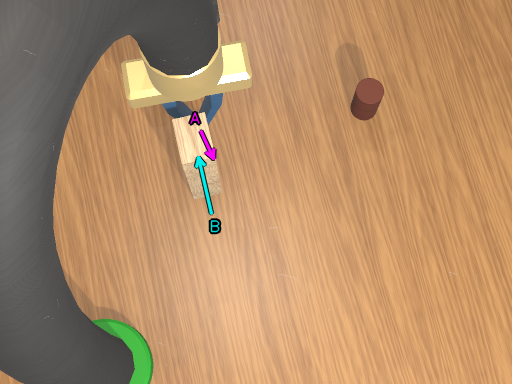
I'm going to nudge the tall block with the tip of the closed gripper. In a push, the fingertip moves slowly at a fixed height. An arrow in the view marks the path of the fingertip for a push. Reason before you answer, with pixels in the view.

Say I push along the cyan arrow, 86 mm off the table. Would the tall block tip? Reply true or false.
Center of mass: [199, 159]
Path: [211, 213] to [198, 157]
The push is 86 mm up, and the edge of the base is 21 mm past the center of mass.
Tipping takes table friction over about 0.2, and most tables have more.
Answer: true
